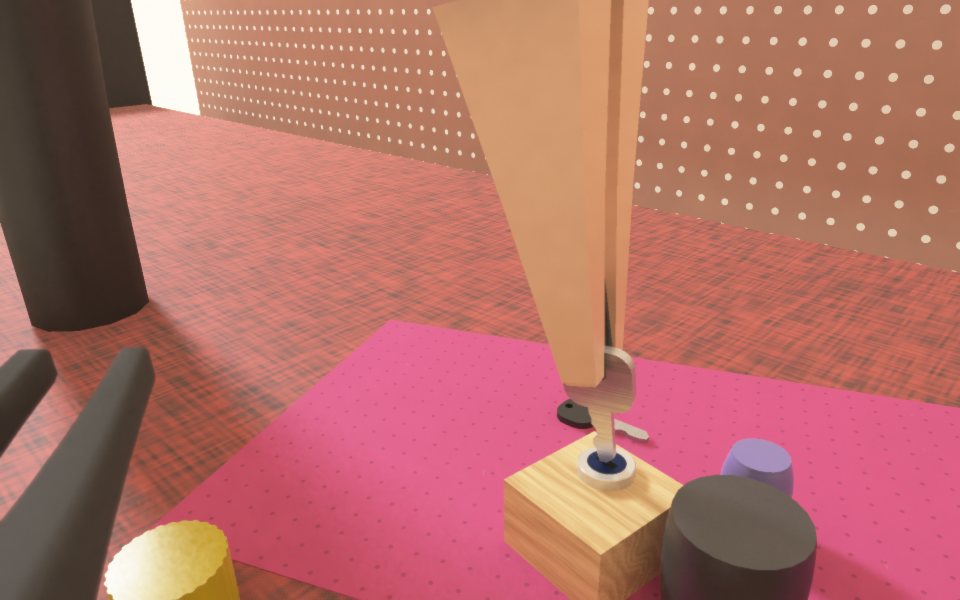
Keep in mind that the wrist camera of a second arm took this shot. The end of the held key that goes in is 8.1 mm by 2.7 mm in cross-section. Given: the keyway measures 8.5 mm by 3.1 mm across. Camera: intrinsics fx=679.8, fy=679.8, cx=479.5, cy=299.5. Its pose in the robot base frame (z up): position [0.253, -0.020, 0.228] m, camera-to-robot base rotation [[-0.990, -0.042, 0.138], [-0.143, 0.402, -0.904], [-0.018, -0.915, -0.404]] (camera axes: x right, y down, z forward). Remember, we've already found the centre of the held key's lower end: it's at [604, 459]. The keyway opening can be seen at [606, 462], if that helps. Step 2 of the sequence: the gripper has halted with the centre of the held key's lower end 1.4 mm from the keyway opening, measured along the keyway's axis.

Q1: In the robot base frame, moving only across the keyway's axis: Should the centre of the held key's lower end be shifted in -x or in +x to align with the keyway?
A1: -x
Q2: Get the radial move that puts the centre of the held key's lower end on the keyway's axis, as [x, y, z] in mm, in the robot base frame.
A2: [-0.9, -0.3, 0.0]
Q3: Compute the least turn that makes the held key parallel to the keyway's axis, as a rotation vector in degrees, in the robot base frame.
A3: [8, -7, 0]
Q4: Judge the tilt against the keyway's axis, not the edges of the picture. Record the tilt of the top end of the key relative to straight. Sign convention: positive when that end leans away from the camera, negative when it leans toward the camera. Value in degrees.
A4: -8°
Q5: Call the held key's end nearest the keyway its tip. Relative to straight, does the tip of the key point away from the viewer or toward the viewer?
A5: away
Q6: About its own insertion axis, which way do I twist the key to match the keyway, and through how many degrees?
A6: Clockwise, through 23 degrees.
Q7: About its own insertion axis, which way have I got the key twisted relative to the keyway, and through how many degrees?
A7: Counterclockwise, through 23 degrees.
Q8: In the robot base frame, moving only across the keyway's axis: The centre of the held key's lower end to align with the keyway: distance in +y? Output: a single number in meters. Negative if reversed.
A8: 0.000
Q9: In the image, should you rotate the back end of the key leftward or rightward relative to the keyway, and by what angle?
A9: Rightward, 6°
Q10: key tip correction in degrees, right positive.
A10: -6
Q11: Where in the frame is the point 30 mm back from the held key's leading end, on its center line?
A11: [599, 393]
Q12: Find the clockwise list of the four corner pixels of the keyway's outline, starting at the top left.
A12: [595, 458], [600, 454], [618, 466], [612, 469]
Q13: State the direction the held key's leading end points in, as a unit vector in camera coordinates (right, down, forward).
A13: [0.15, 0.85, 0.51]
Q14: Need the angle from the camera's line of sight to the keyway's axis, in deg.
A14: 53 deg
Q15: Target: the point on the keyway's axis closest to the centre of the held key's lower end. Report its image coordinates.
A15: [607, 458]
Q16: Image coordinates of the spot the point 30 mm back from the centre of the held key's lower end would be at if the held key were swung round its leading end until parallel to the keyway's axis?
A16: [609, 386]
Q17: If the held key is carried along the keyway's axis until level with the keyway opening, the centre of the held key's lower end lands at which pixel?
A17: [604, 462]
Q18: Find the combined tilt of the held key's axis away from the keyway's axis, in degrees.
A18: 10 deg
